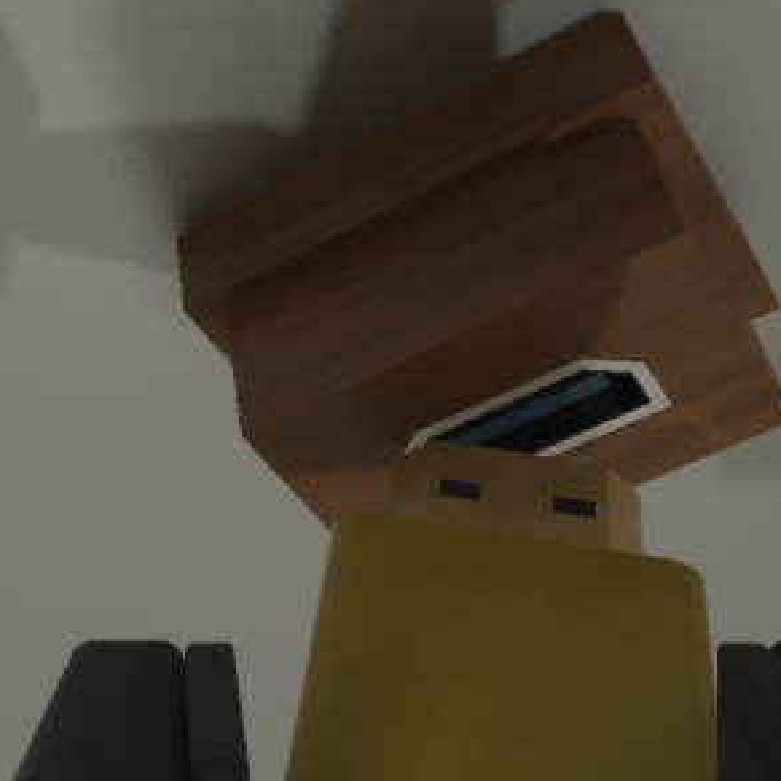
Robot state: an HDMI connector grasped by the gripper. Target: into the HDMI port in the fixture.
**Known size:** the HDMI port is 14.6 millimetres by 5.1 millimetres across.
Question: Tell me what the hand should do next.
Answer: Swing the HDMI connector's rear end 12° right and 14° farther from the camera, pivoting on its tip. Twist it 32° counterclockwise, as seen from its rear end. Move the HDMI connector 1.2 mm right. Then slide it straight in.
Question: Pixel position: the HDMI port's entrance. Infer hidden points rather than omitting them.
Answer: (521, 427)
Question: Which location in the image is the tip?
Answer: (514, 480)
